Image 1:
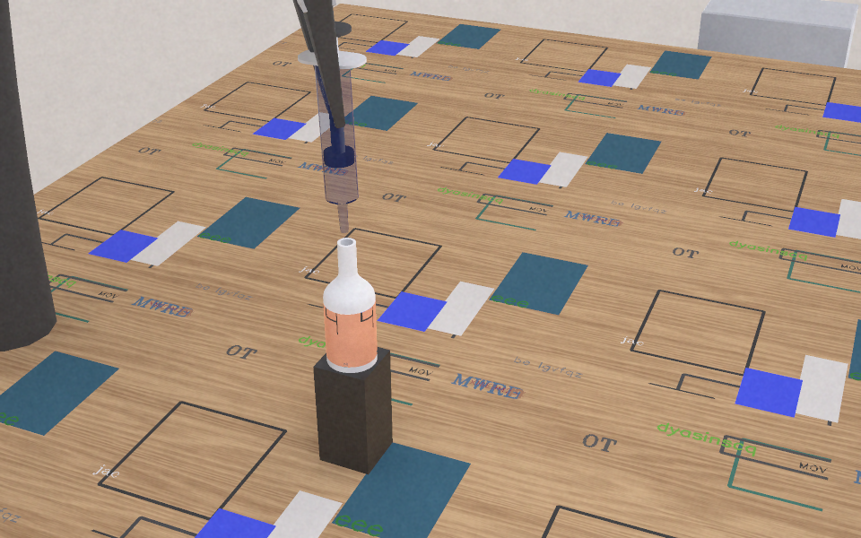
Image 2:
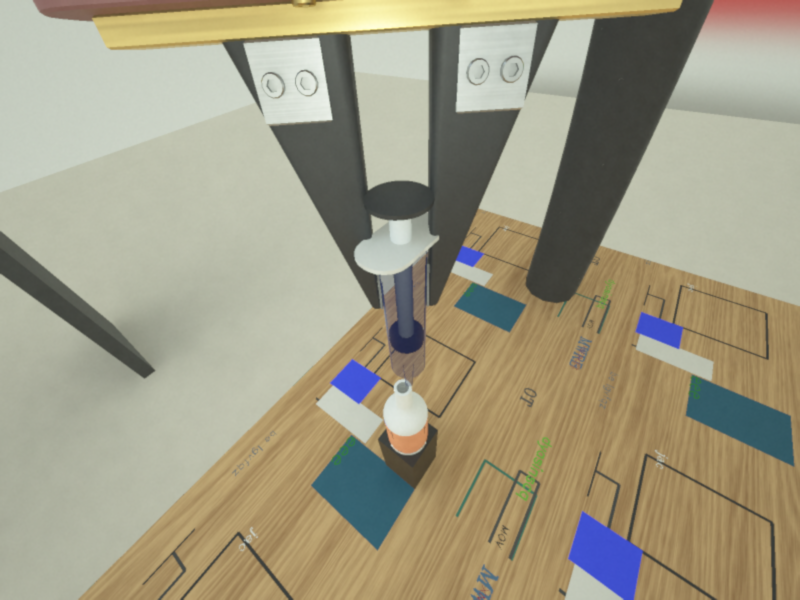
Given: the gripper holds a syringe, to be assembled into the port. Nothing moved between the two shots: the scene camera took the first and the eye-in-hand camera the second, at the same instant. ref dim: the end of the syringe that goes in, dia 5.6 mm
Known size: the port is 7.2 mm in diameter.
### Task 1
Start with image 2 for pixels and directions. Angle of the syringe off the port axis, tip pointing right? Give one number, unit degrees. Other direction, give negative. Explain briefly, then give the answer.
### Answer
Tip at [409, 383]
50 mm back along its center line: [406, 328]
If it were straight, that would be at [405, 330]
The difference has a component of 1.2 px right
At about 2.22 px/mm, that's 1.2 / 2.22 = 0.5 mm
Its back end leans asin(0.5 / 50) = 1° that way, so its tip points left
Answer: -1
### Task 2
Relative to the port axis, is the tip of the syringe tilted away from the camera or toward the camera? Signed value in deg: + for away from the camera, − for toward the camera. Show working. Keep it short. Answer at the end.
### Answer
If it were straight, the syringe would be seen about 27° from end-on
It's seen about 28° from end-on
Its back end leans 28 - 27 = 1° away from the camera, so its tip points toward the camera
Answer: -1
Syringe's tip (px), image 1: [344, 231]
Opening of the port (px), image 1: [346, 242]
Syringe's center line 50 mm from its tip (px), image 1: [338, 147]
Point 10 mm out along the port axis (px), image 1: [345, 226]
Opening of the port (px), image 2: [402, 387]
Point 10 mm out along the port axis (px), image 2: [401, 379]
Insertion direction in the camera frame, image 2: [0.06, 0.67, 0.74]
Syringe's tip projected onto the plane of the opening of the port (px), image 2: [409, 386]
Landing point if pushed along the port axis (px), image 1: [344, 238]
